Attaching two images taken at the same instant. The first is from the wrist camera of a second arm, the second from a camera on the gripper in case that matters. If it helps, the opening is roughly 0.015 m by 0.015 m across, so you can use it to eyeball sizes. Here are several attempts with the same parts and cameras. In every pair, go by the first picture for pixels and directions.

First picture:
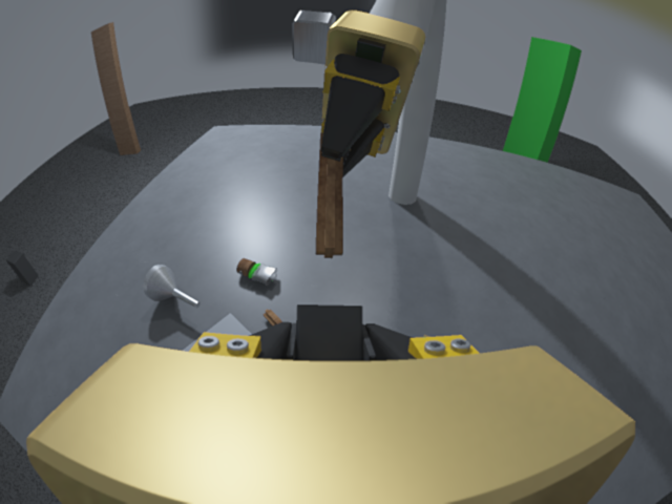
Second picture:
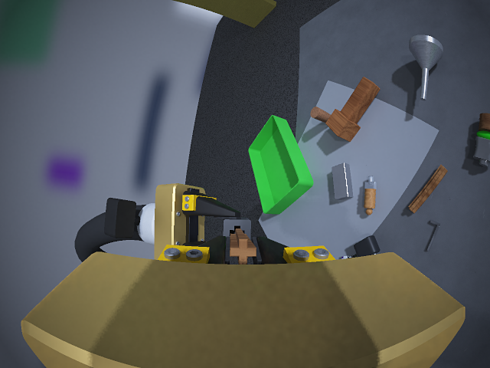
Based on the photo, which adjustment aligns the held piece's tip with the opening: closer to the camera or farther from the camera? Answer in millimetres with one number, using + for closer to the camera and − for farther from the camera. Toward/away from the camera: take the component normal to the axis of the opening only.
0.0
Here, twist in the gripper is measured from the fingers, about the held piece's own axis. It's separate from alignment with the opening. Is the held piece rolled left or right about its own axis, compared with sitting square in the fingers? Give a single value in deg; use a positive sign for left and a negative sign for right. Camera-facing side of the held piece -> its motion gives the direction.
0
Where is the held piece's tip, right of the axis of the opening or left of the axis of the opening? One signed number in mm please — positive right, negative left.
0.0

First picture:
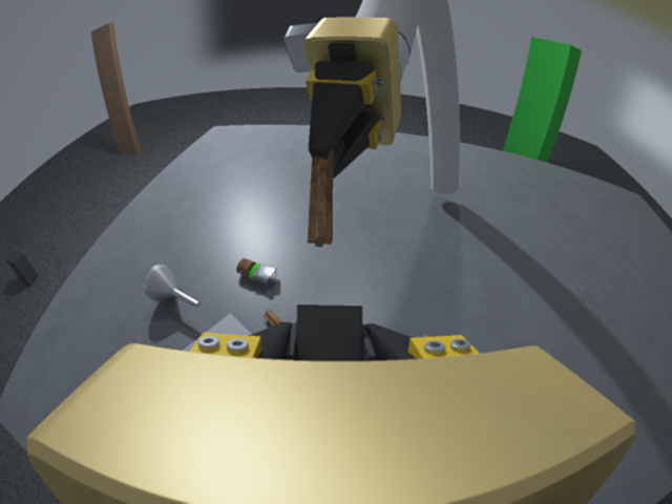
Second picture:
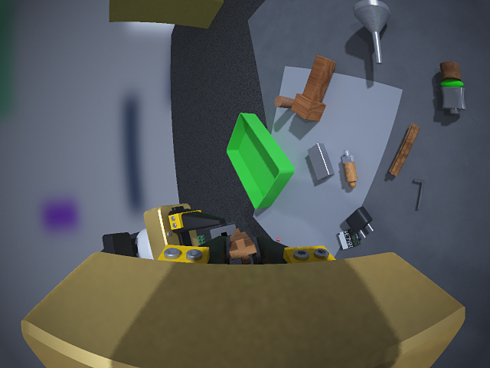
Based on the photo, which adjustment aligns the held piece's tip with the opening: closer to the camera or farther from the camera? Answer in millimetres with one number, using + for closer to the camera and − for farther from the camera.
13.2
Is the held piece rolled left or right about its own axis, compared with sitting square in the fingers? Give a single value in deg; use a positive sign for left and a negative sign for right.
-18
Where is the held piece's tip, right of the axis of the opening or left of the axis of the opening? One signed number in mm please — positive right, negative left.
-4.9

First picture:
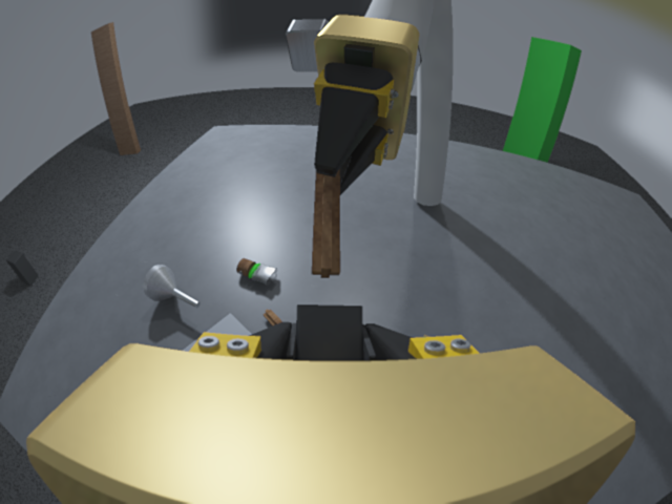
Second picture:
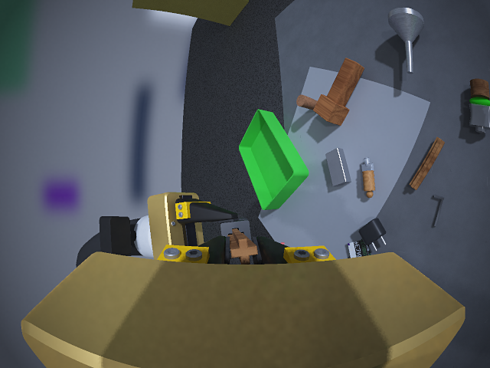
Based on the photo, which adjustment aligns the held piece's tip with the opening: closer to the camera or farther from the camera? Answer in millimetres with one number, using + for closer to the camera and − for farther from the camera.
-1.1
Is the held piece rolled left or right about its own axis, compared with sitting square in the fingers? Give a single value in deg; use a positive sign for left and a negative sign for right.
-8
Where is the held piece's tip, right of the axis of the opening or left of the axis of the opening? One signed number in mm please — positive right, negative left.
-1.5

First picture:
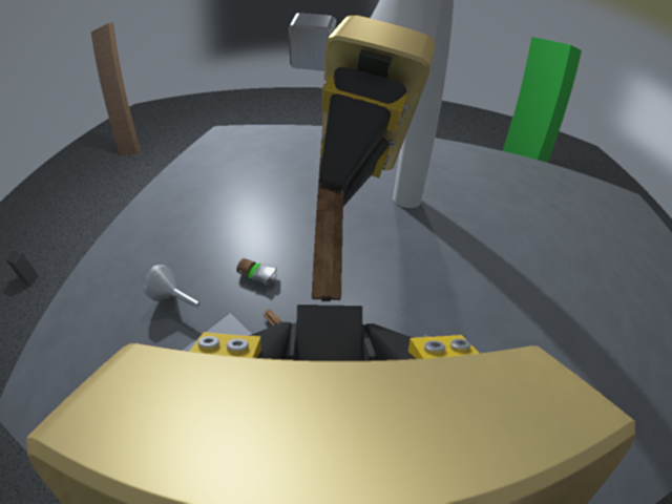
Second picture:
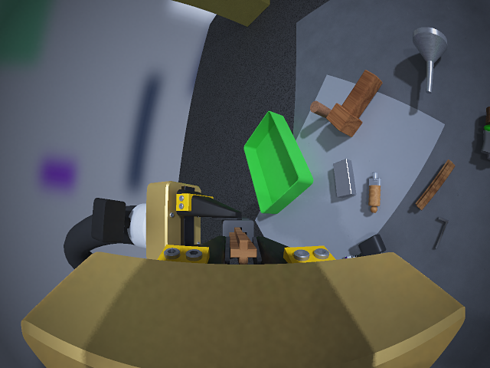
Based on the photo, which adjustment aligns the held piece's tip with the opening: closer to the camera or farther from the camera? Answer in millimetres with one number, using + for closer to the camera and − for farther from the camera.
-1.7
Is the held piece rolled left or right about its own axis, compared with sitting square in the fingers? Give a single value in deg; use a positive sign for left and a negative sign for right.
0
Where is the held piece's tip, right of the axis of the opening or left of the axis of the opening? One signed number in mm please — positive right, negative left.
-1.1

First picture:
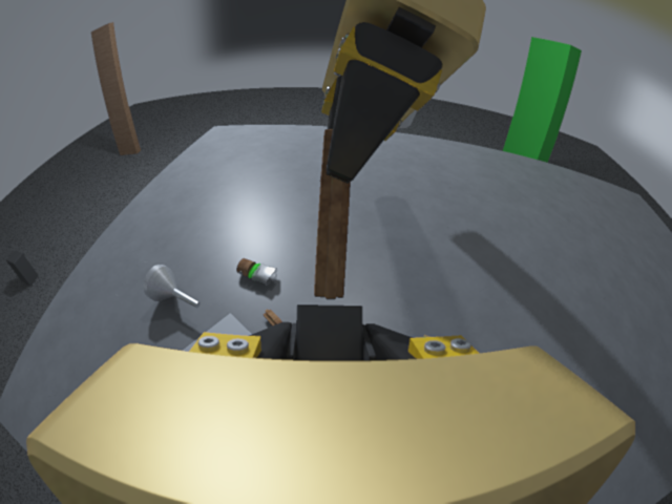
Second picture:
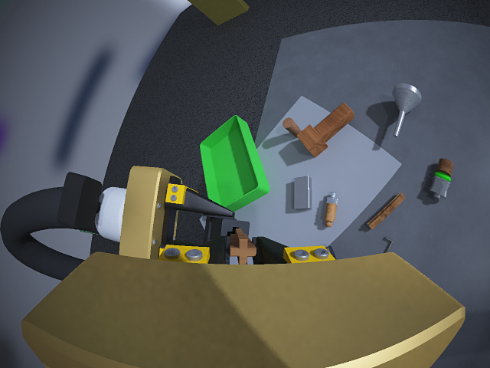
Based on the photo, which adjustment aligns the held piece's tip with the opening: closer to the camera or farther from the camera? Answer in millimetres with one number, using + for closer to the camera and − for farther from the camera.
0.0
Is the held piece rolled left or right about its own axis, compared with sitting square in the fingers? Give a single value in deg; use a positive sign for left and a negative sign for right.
0
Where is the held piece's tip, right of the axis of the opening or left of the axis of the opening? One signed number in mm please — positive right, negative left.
0.0

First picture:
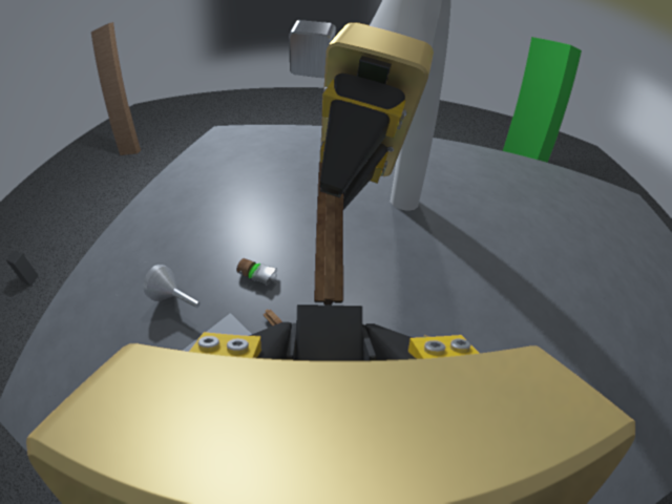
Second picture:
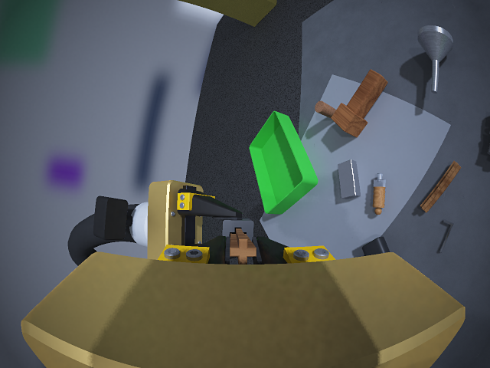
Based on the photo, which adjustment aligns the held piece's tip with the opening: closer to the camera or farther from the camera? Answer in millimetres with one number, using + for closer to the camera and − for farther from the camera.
0.0
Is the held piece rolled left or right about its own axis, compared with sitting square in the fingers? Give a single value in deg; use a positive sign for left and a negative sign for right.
0
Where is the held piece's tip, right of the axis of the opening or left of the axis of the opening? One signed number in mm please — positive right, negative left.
0.0
